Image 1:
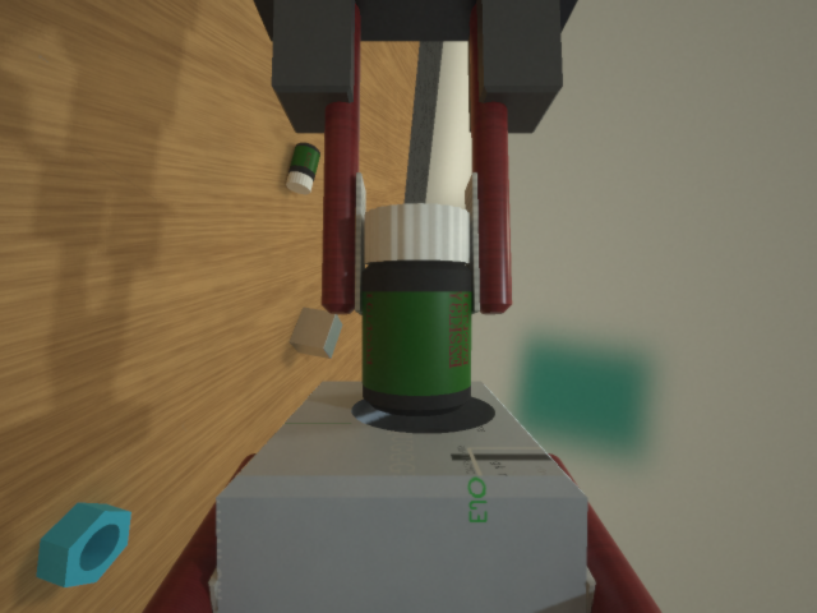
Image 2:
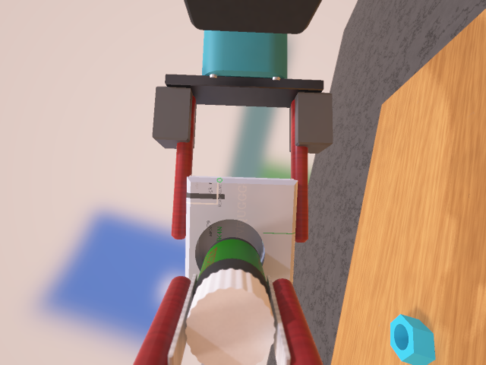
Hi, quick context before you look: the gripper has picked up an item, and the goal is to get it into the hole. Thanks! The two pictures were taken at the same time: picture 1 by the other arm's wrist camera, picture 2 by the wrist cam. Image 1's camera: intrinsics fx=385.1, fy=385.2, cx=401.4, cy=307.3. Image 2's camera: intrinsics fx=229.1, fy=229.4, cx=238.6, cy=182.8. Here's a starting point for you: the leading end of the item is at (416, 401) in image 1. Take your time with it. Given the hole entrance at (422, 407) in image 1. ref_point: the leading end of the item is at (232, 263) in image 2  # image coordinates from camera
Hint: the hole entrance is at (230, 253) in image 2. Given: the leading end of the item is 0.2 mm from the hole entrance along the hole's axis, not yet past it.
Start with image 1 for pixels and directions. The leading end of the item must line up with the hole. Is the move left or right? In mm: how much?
Right, 1.6 mm

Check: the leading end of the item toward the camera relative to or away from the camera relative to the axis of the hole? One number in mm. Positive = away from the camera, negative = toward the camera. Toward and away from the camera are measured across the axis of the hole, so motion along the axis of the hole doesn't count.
+4.5

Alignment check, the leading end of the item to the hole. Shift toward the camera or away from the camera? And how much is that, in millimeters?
Toward, 4.5 mm

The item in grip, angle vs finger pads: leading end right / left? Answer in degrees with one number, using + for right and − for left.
0

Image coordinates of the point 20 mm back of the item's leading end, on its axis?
(416, 322)

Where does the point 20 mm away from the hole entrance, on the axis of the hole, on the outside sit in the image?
(422, 324)

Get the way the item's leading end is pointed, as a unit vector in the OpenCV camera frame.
[0.00, 1.00, 0.04]

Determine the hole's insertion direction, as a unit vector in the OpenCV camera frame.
[0.00, 1.00, 0.04]

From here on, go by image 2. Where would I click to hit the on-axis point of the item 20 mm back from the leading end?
(231, 283)

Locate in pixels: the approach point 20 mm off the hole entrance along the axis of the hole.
(228, 272)

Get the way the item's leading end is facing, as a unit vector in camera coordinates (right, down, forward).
[-0.02, -0.07, 1.00]

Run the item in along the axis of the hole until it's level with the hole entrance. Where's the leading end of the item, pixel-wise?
(232, 263)

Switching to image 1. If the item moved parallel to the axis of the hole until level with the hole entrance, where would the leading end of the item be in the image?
(416, 402)
